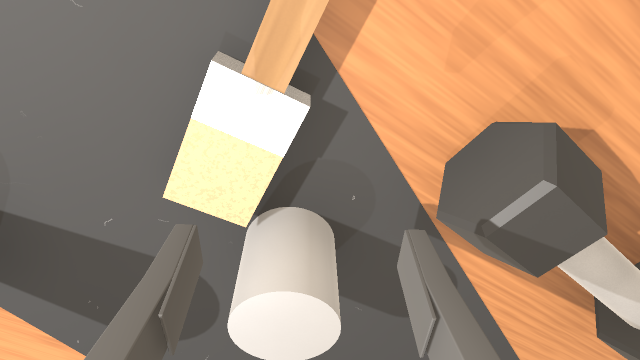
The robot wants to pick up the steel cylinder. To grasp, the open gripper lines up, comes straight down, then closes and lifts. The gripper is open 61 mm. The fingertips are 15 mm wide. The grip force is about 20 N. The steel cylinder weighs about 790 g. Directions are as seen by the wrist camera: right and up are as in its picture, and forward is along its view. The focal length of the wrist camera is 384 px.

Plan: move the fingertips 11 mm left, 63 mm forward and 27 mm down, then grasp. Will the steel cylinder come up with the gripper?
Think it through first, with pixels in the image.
Open fingertips: [218, 280] and [348, 282]
Their height above the table: 33 mm
Way in: clear.
The fingers overlap it by 22 mm from their tips.
Width at the pads: 48 mm
Once gripped, the pads press on it head-on.
Weight: about 790 g
Center of mass: [287, 280], 6 mm horizontally from the middle of where it's gripped
The pads can hold that.
Answer: Yes.

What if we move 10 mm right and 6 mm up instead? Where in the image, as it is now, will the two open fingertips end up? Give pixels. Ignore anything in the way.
[233, 224] and [433, 229]

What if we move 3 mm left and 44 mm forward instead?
[226, 226] and [371, 229]

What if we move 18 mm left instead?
[139, 244] and [340, 248]

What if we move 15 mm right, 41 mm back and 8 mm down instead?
[212, 317] and [516, 321]
